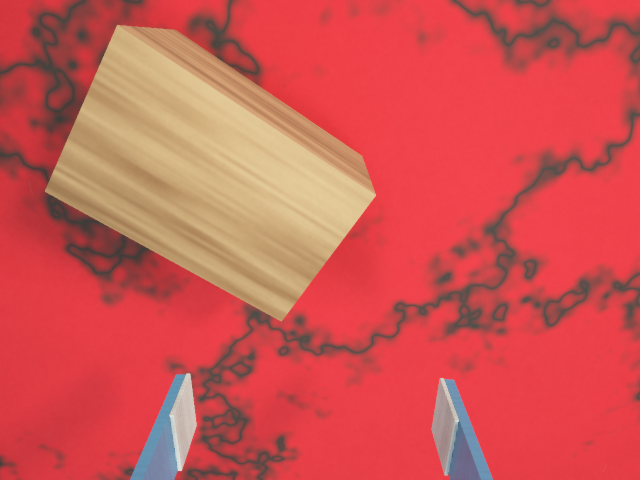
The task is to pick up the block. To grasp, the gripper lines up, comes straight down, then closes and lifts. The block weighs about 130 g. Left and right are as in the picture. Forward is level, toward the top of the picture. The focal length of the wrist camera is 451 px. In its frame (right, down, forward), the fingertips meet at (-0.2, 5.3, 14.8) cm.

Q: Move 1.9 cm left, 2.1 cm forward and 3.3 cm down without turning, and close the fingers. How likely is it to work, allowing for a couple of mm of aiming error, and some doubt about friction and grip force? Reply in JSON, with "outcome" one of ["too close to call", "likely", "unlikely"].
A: {"outcome": "unlikely"}

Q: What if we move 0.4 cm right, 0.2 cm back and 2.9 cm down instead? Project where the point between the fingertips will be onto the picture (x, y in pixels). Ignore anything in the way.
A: (326, 351)
